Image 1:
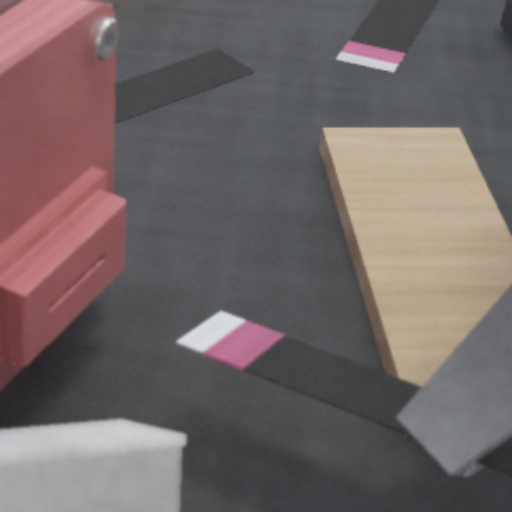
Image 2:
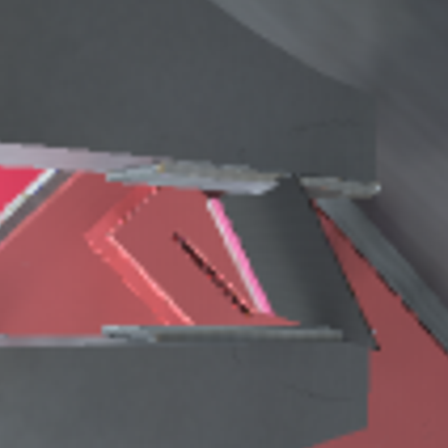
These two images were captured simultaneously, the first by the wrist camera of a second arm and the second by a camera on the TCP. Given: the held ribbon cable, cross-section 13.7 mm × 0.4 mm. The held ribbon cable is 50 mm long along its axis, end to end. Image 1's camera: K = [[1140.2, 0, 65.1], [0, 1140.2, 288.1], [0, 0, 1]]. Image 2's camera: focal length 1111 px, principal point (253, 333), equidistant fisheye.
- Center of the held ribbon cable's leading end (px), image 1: (199, 327)
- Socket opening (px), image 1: (78, 281)
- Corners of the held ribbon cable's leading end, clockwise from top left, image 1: (176, 341), (220, 311), (219, 314), (176, 344)
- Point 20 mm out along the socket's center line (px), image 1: (199, 332)
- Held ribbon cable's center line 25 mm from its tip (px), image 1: (369, 392)
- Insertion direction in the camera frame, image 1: [-0.83, -0.35, 0.44]
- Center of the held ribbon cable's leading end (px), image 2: (233, 255)
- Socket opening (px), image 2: (213, 274)
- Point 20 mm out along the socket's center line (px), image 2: (240, 275)
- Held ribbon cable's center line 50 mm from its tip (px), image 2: (337, 262)
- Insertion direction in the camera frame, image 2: [-0.19, -0.05, 0.98]
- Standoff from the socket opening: 19 mm
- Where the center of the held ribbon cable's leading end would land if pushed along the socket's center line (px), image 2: (209, 257)
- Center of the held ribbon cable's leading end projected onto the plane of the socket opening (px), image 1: (86, 280)
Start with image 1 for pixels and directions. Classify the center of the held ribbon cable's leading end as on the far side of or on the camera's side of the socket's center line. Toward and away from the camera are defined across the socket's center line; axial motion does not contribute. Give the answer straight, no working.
Far side
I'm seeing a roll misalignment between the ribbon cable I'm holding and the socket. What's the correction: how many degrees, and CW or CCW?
17° CCW
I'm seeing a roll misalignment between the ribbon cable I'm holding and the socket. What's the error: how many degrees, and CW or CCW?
17° CW
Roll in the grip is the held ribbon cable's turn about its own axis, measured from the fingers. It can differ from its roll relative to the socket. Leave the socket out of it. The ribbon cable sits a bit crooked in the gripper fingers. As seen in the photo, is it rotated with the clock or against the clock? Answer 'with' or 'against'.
against
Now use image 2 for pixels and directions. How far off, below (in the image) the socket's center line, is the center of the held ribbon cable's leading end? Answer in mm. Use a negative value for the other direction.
-2
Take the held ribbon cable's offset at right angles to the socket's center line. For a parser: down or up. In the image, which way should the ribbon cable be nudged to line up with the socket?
down
